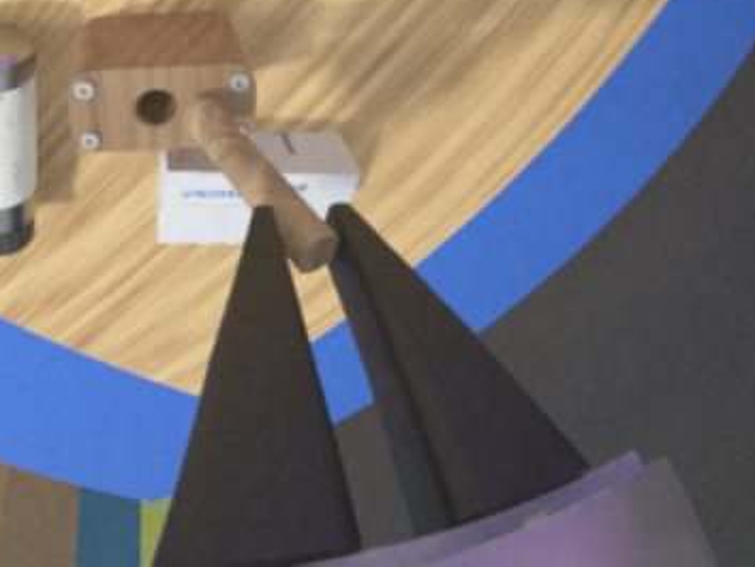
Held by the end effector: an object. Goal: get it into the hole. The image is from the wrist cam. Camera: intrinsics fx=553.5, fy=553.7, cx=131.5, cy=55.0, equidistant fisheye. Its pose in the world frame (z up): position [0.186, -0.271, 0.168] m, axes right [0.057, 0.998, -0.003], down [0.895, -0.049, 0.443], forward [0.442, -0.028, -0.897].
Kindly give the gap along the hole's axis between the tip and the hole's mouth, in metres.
0.0034 m
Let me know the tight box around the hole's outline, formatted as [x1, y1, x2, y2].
[136, 91, 177, 126]
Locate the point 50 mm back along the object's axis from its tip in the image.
(295, 226)
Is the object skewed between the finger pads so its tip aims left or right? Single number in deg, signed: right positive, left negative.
-20
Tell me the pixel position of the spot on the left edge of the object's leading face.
(183, 121)
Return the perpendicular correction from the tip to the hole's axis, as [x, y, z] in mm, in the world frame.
[-0.5, -12.6, 0.0]
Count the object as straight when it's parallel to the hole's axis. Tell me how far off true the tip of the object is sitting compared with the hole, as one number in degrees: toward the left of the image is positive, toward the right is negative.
20°
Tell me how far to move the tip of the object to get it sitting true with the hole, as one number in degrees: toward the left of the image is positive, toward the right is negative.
-20°
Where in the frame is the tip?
(201, 114)
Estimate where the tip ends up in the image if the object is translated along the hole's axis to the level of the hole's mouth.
(199, 108)
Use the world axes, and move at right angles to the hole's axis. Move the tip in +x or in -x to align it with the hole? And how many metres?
-x, 0.0005 m
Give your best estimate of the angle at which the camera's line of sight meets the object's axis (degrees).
42 degrees
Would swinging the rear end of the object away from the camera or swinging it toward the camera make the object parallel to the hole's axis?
Toward
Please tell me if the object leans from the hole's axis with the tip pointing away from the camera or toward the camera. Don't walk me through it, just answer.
Toward
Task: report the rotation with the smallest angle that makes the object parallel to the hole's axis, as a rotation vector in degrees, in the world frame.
[20, -2, 0]
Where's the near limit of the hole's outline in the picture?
(154, 91)
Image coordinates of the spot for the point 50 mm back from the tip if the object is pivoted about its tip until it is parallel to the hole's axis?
(223, 237)
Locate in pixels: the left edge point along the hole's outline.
(136, 112)
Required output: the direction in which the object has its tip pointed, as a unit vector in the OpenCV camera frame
[-0.34, -0.43, 0.84]
